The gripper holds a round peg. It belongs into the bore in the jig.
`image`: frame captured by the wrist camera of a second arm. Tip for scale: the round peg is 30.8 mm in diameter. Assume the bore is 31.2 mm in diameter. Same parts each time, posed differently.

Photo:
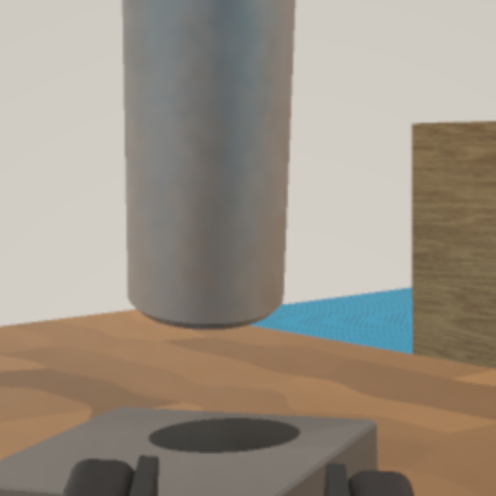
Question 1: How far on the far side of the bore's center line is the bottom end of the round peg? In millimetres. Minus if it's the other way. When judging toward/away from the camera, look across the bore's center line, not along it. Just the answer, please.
-0.8
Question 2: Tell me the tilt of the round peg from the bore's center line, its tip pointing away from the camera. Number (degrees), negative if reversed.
13
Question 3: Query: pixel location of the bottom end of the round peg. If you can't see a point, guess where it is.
(205, 305)

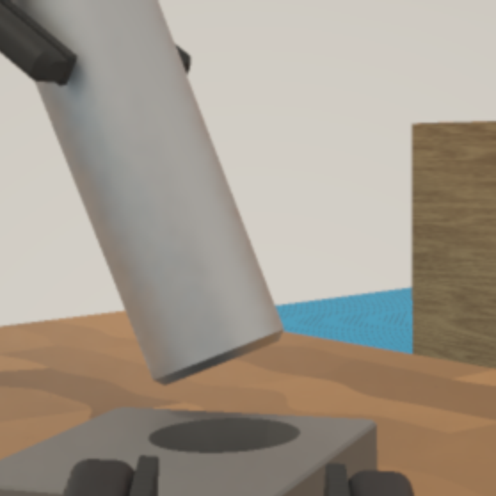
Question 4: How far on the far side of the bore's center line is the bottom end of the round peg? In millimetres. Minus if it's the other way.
24.0
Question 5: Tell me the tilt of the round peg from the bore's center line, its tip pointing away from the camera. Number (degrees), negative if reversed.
-10
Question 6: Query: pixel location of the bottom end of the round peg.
(221, 363)

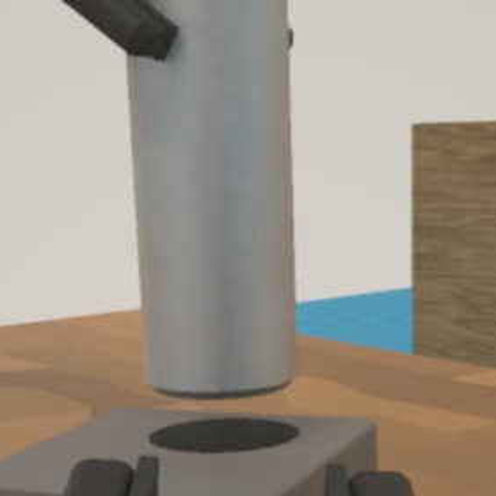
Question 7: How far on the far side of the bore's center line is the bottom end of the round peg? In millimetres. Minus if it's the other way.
0.0
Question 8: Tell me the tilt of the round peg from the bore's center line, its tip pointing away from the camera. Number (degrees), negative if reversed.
0
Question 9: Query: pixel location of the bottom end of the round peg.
(222, 386)

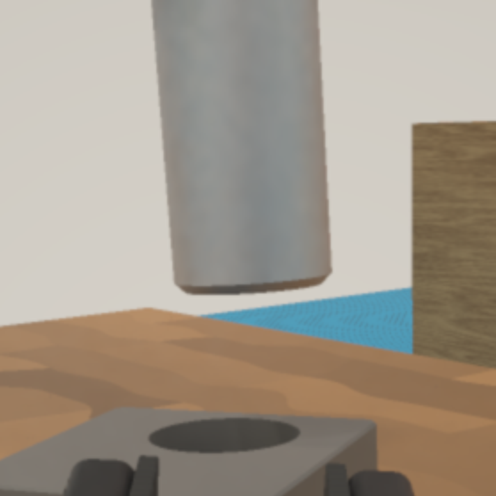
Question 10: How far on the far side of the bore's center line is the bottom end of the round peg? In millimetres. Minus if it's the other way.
-4.8
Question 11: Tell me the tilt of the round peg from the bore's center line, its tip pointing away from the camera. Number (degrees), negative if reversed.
-2
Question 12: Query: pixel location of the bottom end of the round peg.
(253, 287)

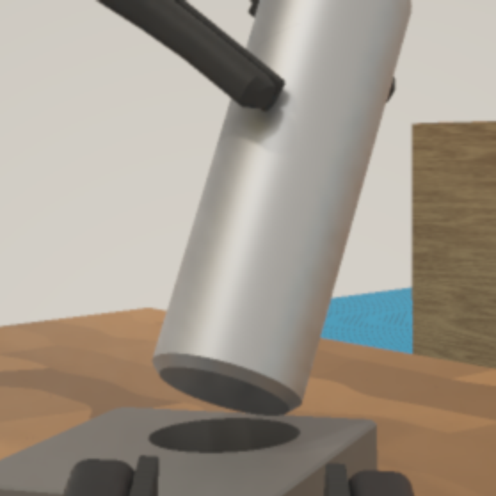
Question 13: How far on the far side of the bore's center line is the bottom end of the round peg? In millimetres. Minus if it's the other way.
-6.5
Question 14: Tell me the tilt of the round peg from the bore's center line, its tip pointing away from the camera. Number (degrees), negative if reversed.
-26
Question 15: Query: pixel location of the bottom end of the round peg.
(224, 392)

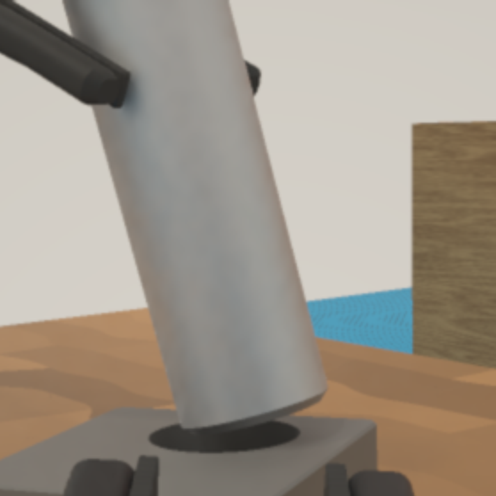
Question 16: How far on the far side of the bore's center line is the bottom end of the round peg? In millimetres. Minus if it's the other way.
-1.4
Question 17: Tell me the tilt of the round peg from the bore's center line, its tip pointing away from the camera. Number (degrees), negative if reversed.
-6
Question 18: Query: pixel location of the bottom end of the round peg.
(257, 416)
